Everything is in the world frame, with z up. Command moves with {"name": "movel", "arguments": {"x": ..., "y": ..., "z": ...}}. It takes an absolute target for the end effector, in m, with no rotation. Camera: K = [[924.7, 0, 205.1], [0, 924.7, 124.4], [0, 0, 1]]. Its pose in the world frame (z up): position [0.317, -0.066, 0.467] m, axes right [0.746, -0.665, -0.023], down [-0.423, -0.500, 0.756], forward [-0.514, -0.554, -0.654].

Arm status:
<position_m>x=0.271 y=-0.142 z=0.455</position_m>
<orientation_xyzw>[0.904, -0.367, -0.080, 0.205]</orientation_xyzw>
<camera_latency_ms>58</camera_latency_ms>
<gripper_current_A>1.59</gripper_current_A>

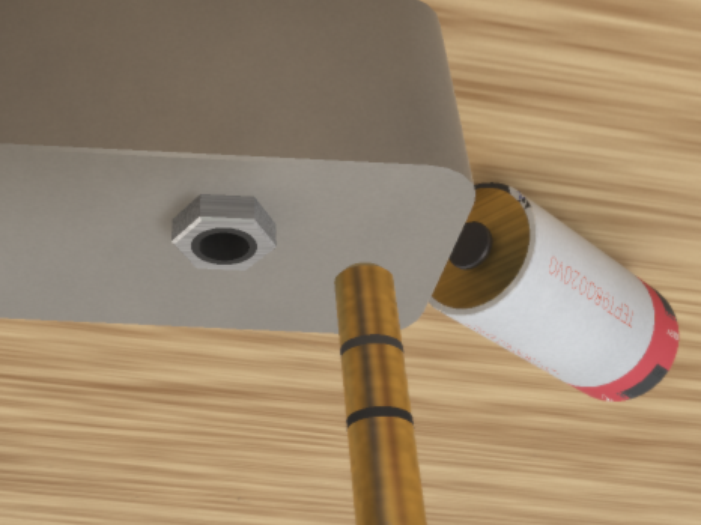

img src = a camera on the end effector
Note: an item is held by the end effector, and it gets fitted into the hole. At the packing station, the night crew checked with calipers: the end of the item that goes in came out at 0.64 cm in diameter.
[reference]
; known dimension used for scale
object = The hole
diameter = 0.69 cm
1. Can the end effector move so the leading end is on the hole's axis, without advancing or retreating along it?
{"name": "movel", "arguments": {"x": 0.247, "y": -0.146, "z": 0.455}}

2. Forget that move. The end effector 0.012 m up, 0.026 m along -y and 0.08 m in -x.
{"name": "movel", "arguments": {"x": 0.191, "y": -0.168, "z": 0.467}}
